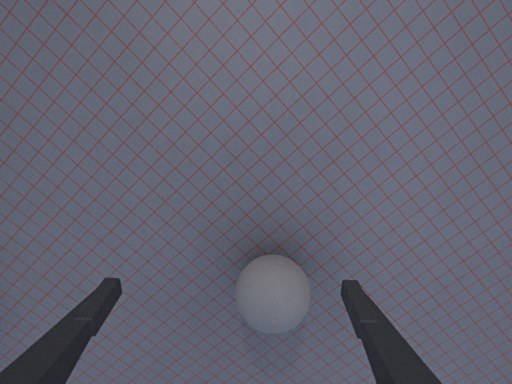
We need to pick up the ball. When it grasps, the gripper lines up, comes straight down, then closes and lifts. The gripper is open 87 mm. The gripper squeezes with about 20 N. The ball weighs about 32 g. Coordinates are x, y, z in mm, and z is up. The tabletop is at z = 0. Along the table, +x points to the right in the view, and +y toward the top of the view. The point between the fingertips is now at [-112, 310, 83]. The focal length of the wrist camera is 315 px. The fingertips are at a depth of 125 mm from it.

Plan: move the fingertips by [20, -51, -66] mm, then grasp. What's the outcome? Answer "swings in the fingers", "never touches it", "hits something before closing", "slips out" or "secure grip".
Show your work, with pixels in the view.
Open fingertips: [204, 288] and [338, 290]
Their height above the table: 17 mm
Way in: clear.
The fingers overlap it by 30 mm from their tips.
Width at the pads: 46 mm
Once gripped, the pads press on it head-on.
Weight: about 32 g
Center of mass: [272, 292], 2 mm horizontally from the middle of where it's gripped
The pads can hold that.
Answer: secure grip

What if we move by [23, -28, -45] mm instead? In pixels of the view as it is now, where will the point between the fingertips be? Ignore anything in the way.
[279, 279]

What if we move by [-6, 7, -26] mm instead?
[222, 239]

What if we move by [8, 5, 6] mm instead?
[251, 285]

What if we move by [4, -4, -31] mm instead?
[245, 254]
